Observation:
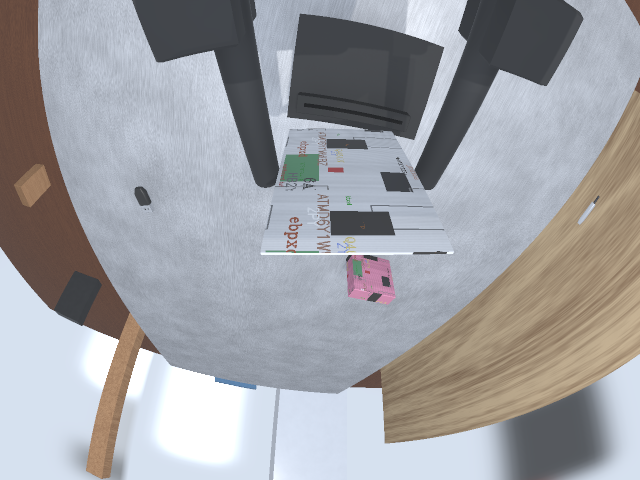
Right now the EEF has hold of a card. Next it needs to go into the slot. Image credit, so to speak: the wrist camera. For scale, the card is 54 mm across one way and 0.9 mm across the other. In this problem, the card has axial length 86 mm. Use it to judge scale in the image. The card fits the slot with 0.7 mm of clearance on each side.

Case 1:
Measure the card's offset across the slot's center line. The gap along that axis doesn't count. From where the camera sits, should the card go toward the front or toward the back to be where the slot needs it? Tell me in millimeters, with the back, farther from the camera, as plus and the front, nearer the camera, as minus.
-5 mm

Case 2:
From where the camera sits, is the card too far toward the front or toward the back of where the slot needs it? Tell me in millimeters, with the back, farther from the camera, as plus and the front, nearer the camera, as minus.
+5 mm

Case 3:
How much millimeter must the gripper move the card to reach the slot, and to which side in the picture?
9 mm to the right

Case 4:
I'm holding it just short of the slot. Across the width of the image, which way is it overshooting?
To the left.

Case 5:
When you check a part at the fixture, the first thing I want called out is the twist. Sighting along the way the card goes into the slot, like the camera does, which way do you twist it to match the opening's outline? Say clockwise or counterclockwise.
clockwise

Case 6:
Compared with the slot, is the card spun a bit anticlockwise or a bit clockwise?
anticlockwise
